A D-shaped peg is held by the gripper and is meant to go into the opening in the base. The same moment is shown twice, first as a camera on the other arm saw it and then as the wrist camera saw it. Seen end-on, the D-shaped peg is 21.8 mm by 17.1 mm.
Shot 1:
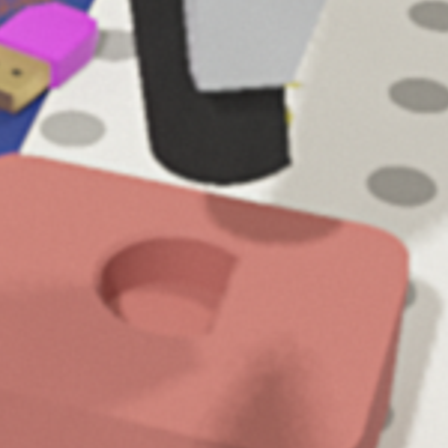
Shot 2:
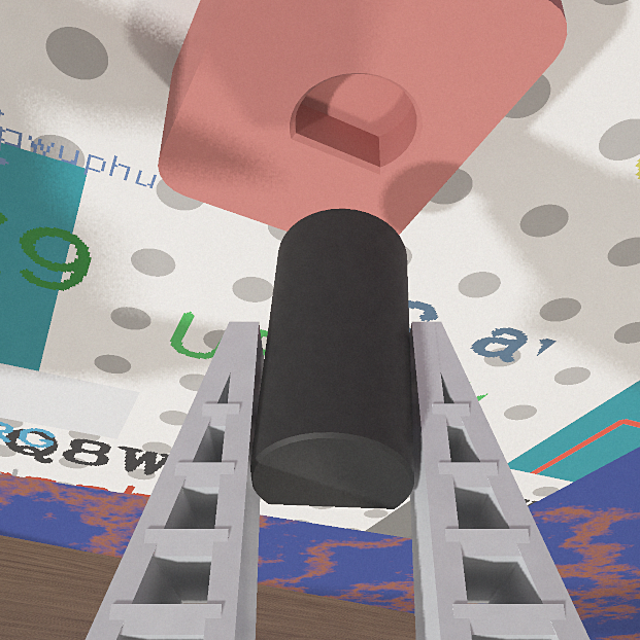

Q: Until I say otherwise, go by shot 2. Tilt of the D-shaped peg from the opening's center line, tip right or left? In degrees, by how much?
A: 2 degrees right
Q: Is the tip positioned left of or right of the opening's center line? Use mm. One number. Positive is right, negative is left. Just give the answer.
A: -2.7
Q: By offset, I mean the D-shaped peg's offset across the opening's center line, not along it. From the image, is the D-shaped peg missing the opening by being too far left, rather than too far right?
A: Yes
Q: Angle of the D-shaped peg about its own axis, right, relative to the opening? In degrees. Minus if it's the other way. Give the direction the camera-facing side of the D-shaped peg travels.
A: -28
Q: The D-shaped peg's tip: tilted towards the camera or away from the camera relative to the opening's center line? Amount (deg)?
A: 10 degrees away
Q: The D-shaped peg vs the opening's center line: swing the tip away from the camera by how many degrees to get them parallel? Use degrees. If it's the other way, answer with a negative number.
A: -10
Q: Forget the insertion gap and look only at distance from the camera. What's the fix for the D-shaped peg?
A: Move it toward the camera.
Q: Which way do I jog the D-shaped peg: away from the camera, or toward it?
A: toward
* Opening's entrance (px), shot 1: (178,280)
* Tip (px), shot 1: (229,136)
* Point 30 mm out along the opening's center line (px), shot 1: (190,102)
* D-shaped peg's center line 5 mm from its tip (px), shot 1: (226,106)
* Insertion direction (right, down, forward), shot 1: [-0.02, 0.84, 0.54]
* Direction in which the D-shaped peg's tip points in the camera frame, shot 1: [0.14, 0.79, 0.59]
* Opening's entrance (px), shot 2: (355,129)
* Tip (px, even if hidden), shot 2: (342,259)
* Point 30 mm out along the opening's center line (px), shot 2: (359,259)
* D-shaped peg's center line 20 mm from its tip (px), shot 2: (338,346)
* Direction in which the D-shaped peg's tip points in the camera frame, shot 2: [0.04, -0.77, 0.63]
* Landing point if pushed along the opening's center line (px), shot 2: (341,150)
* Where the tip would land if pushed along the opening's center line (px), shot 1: (216,288)
